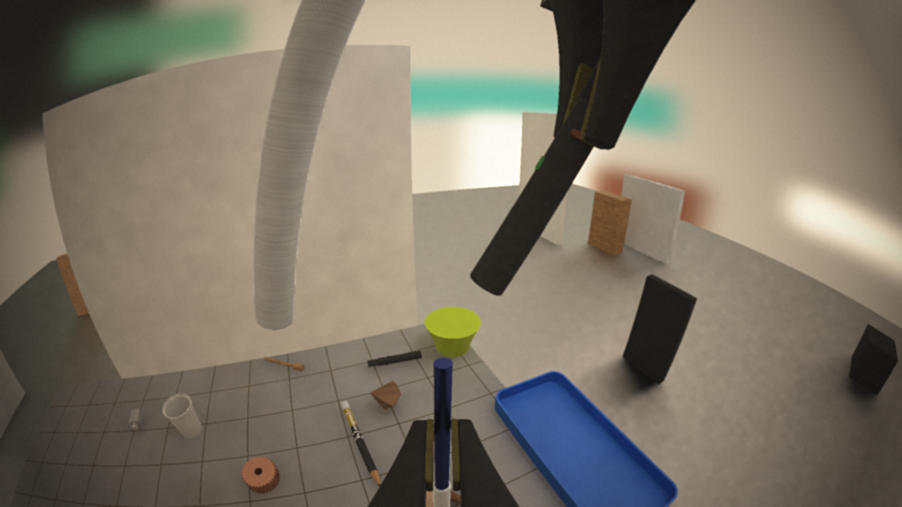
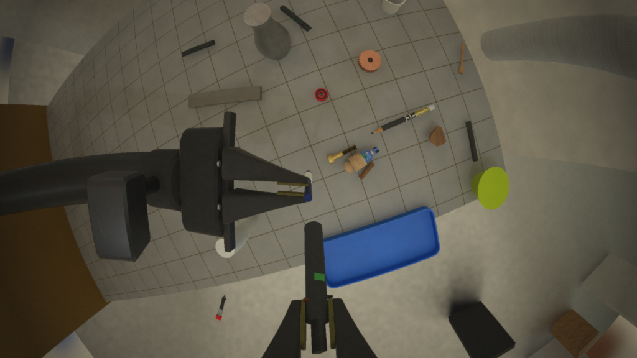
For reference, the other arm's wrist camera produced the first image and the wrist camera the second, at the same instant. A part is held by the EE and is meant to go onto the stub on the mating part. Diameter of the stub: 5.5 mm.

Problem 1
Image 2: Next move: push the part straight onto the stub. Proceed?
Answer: Not yet. Swing the part's back end 30° toward the camera, pivoting on its leading end. Move the part 2.7 mm left and 11.3 mm toward the camera. Then slide it straight on.
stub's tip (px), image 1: (443, 363)
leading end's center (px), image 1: (485, 285)
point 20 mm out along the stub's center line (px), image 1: (444, 300)
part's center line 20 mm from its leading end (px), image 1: (525, 222)
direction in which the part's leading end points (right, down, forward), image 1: [-0.51, 0.83, 0.22]
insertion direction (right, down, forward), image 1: [-0.02, 0.95, 0.31]
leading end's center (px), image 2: (313, 226)
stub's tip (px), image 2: (308, 198)
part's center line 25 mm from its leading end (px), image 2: (314, 264)
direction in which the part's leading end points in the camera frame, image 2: [-0.05, -0.63, 0.77]
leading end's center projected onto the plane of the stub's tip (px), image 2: (312, 214)
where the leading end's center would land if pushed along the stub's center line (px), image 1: (480, 356)
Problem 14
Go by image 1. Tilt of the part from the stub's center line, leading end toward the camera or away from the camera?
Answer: toward
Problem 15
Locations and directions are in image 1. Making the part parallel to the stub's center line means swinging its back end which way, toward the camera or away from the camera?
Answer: toward
